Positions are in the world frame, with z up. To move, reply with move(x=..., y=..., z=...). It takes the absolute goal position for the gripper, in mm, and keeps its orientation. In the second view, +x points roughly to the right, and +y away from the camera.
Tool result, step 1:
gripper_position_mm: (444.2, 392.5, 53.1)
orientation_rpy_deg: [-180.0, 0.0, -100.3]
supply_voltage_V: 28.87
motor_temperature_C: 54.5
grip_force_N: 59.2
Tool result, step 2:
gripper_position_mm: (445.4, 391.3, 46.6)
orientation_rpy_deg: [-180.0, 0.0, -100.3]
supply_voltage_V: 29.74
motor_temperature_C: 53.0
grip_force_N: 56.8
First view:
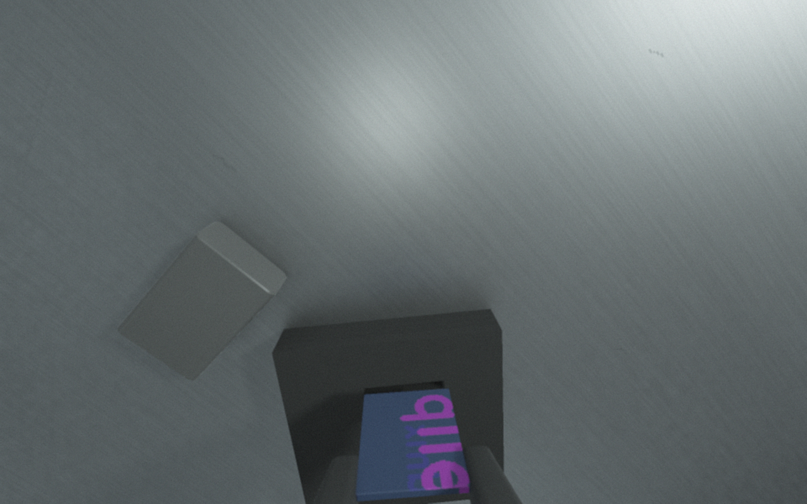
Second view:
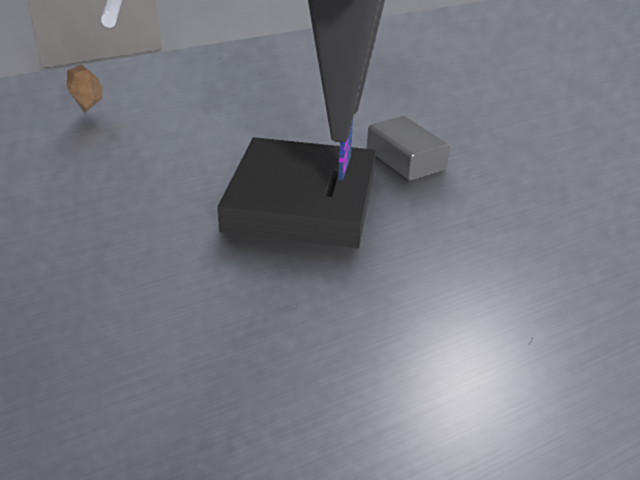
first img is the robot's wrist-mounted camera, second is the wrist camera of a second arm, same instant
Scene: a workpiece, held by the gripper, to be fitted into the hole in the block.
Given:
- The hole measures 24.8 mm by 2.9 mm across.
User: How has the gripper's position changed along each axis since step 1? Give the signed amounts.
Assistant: (1.2, -1.2, -6.5)
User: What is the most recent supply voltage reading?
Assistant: 29.74 V
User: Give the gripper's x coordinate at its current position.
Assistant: 445.4 mm
